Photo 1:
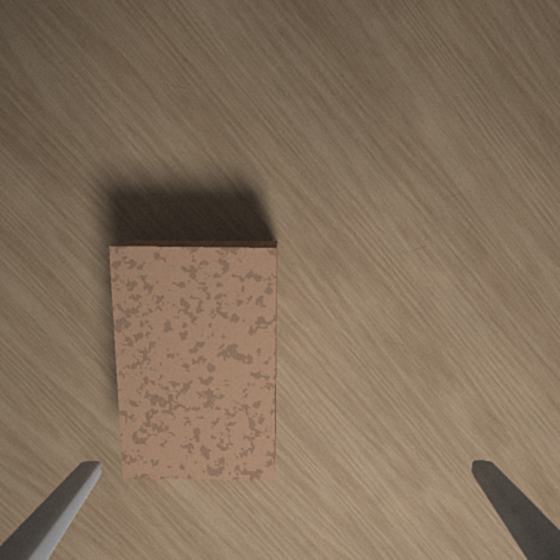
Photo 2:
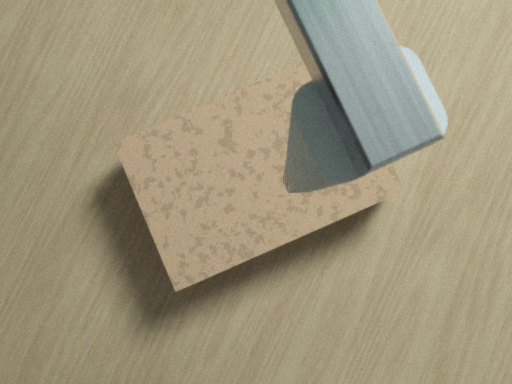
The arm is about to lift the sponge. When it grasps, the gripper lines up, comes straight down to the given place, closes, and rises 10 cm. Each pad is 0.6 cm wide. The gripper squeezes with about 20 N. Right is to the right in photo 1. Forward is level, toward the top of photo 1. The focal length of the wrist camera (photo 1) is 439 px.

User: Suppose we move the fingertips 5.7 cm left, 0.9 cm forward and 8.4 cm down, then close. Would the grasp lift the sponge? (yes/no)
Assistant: yes

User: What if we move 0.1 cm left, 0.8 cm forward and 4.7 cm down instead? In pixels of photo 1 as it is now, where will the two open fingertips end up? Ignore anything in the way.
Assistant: (144, 378) and (419, 377)

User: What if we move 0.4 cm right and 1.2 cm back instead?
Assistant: (117, 504) and (481, 504)

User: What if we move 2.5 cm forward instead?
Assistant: (94, 389) and (478, 388)

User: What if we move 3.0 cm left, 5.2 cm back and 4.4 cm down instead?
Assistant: (82, 518) and (344, 518)

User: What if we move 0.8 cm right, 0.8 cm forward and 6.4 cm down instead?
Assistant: (177, 361) and (428, 360)

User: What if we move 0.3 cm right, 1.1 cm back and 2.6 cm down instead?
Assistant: (141, 452) and (447, 452)
